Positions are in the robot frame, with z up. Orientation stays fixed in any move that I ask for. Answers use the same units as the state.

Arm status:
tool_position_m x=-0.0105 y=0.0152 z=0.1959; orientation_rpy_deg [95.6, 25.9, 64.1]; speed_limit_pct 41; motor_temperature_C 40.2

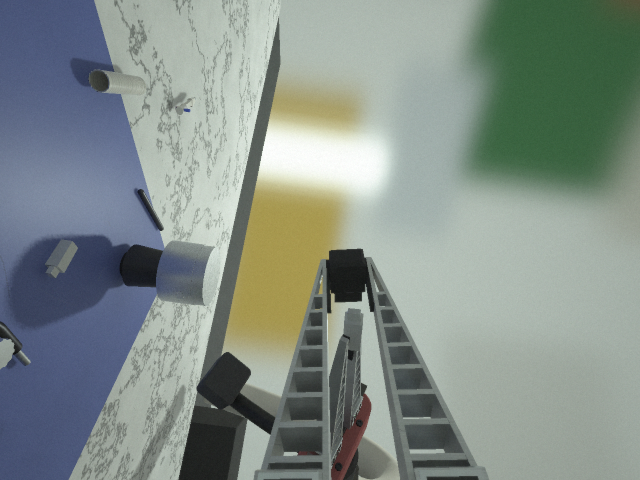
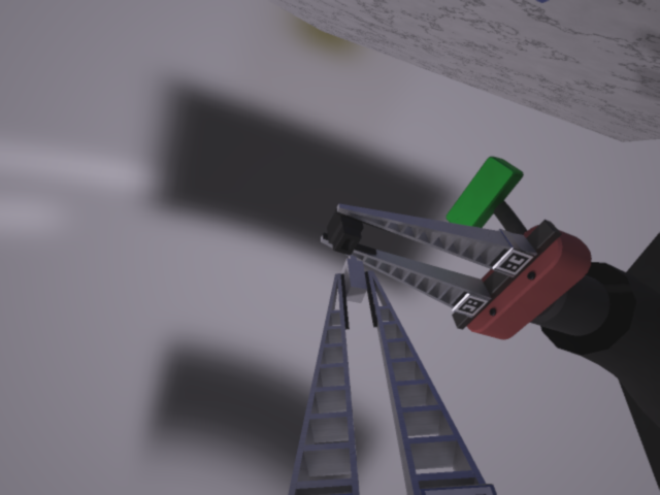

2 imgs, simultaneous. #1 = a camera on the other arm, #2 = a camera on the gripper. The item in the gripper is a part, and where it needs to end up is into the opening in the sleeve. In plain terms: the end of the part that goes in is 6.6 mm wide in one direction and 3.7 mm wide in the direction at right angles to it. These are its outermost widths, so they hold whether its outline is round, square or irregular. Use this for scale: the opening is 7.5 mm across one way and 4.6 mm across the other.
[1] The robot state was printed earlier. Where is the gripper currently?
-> x=-0.0105 y=0.0152 z=0.1959
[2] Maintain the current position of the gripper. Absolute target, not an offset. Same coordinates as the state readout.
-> x=-0.0105 y=0.0152 z=0.1959
